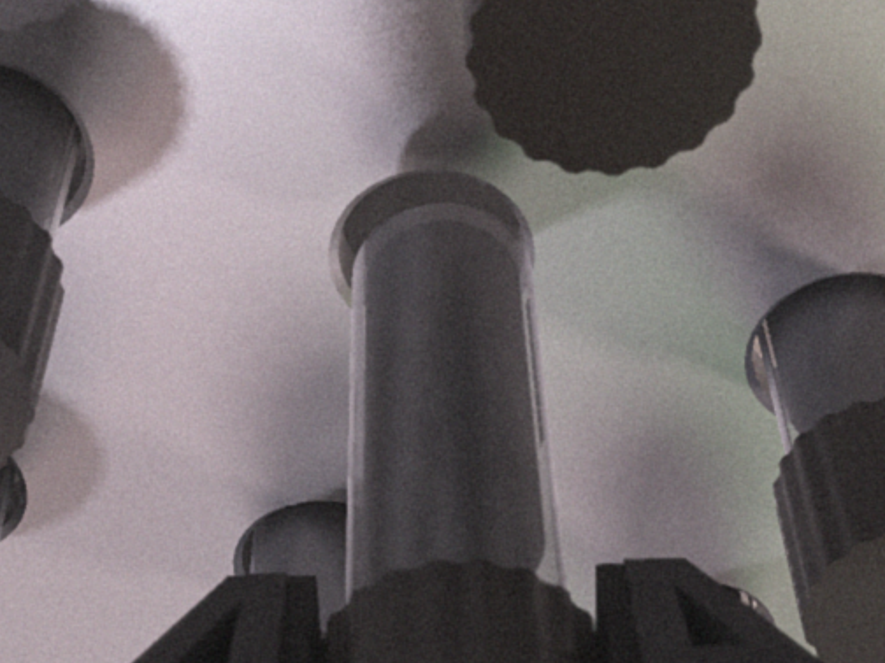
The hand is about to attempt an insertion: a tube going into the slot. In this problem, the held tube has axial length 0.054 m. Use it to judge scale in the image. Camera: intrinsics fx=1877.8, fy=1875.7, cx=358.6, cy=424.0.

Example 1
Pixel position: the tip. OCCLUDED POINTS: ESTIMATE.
[442, 271]

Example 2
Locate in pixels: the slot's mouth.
[431, 257]

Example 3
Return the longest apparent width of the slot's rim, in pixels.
187 px

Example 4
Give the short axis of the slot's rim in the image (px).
154 px

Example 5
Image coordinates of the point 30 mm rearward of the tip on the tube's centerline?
[454, 546]

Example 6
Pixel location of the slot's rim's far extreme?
[432, 332]

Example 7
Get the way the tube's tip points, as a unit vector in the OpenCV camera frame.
[0.01, -0.63, 0.77]

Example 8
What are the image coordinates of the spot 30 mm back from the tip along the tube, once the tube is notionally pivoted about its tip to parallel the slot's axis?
[447, 546]

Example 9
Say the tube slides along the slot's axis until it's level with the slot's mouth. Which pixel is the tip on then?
[440, 195]

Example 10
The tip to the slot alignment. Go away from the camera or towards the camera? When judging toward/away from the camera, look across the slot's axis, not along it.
away

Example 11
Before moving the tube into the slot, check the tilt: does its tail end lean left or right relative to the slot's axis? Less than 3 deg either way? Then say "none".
none

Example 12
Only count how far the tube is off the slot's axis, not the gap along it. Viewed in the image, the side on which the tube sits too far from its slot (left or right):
Right

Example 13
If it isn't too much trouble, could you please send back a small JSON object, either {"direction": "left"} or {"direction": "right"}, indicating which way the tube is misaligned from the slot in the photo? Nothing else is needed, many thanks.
{"direction": "right"}
